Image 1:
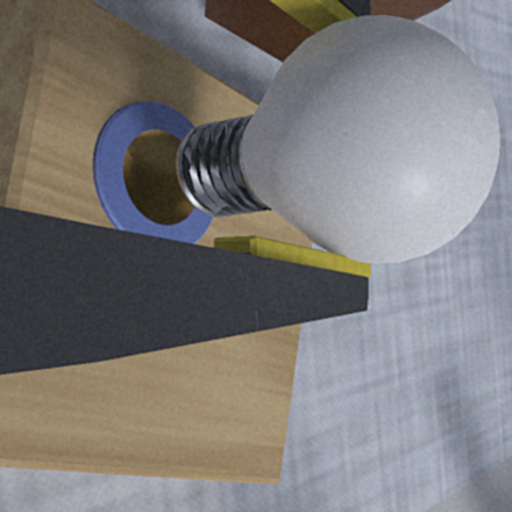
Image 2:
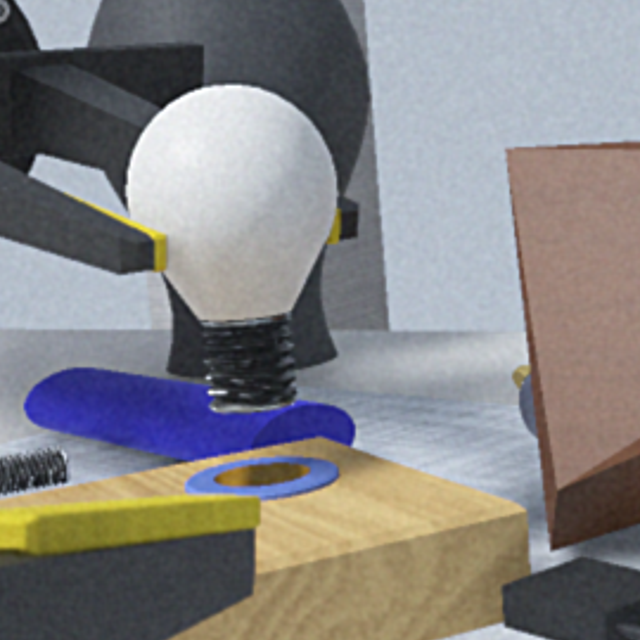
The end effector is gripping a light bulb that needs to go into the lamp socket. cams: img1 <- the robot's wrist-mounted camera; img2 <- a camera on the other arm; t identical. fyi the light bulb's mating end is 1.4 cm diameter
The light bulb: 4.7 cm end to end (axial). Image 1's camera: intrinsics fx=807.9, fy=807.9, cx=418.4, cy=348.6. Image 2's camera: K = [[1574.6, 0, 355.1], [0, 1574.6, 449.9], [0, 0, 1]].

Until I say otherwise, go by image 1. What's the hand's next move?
It's lined up and straight, so slide it straight in.
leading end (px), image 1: (210, 171)
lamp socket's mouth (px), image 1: (163, 178)
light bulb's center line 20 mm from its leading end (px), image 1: (310, 155)
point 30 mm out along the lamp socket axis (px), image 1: (306, 156)
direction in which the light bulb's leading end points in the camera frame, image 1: [-0.83, -0.01, 0.56]
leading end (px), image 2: (254, 404)
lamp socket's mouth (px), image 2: (261, 474)
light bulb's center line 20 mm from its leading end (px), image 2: (240, 273)
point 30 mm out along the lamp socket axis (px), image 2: (242, 279)
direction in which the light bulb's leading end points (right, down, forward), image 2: [0.08, 0.97, 0.22]
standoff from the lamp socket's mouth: 10.9 mm
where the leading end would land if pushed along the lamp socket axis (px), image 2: (260, 474)
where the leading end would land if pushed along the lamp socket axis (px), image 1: (162, 178)
